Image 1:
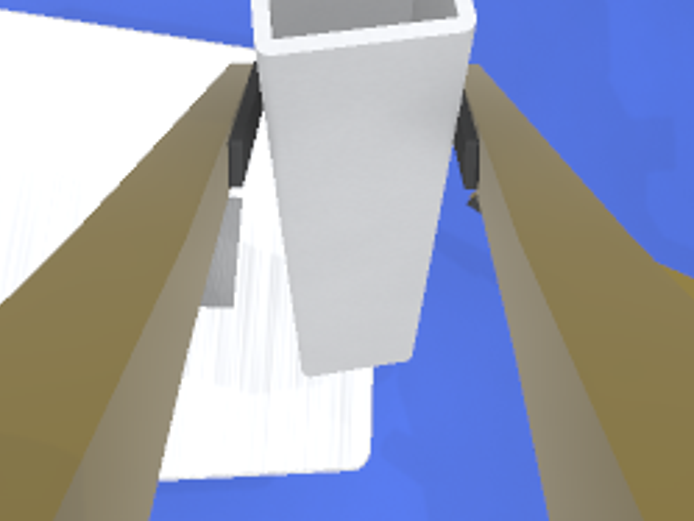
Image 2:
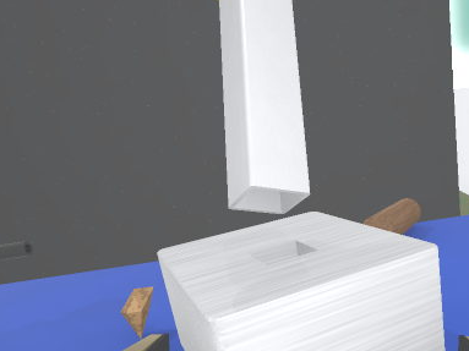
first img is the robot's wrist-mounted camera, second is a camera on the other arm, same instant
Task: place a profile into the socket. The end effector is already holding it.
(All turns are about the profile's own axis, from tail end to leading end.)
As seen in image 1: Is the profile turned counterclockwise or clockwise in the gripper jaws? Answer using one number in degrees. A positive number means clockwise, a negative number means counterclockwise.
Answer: -8
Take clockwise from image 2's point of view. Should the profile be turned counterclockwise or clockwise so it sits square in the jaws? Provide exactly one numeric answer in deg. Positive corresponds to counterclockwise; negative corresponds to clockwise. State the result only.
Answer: 8
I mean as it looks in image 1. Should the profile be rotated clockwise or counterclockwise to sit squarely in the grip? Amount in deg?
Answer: clockwise, 8 degrees
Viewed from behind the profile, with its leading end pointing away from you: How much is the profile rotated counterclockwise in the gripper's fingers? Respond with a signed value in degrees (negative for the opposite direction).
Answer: 8
